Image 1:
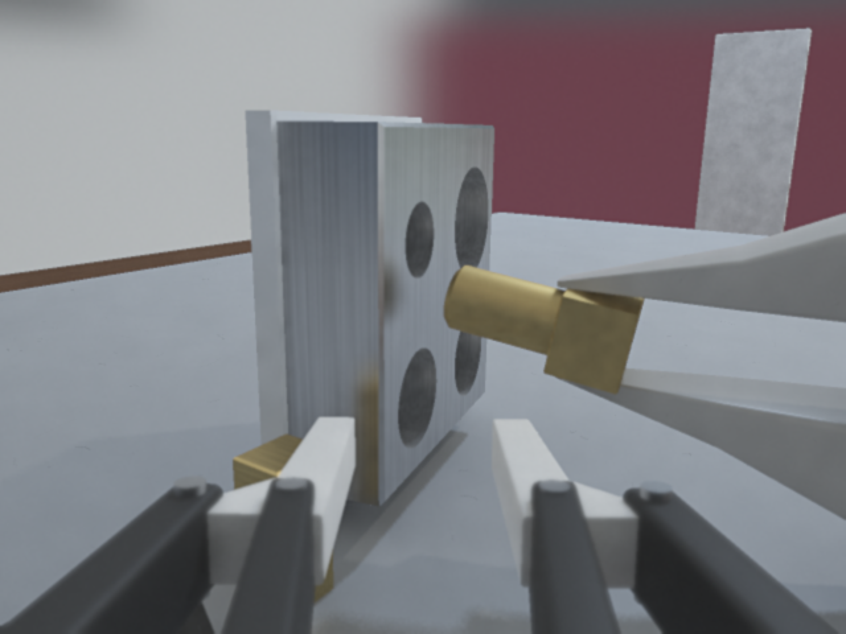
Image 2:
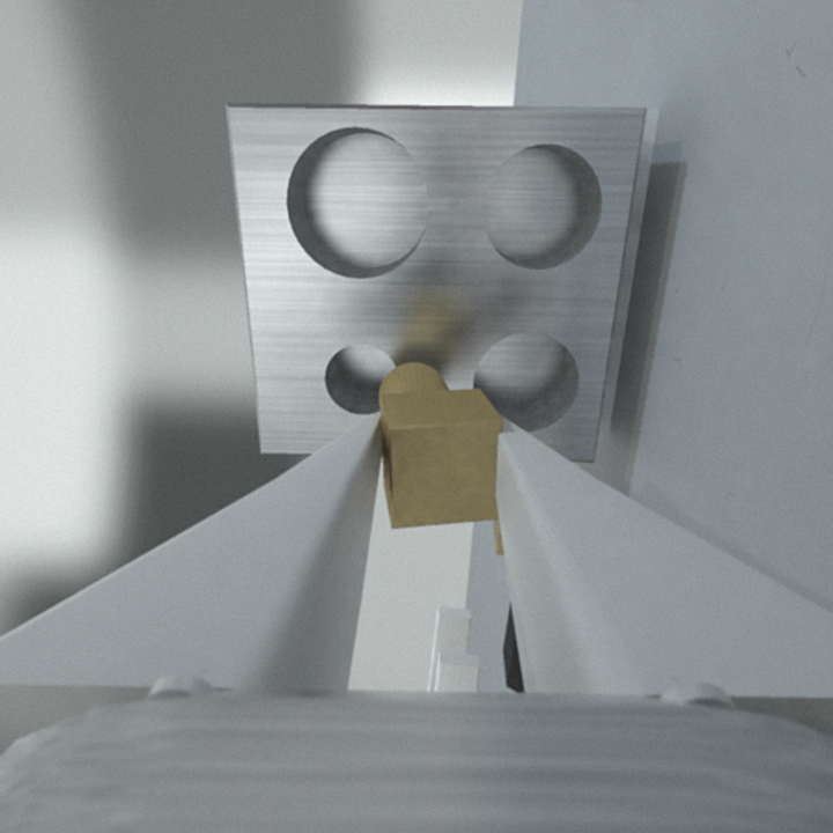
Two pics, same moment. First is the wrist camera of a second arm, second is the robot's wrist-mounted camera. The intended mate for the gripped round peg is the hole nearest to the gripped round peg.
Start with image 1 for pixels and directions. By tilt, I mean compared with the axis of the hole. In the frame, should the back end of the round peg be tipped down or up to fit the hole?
up

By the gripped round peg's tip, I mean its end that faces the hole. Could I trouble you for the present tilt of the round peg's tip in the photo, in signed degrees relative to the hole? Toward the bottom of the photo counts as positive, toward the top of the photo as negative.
-9°

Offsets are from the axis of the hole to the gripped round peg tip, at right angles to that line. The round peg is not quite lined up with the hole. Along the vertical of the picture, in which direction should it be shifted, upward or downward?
Upward

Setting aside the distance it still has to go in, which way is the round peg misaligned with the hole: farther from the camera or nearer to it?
Farther

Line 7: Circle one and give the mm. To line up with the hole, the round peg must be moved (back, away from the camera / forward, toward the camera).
Forward, toward the camera, 3 mm

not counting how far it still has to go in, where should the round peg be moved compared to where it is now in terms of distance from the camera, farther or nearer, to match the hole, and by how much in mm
nearer, 3 mm

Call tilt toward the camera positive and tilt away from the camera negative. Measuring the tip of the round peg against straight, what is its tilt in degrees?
+4°
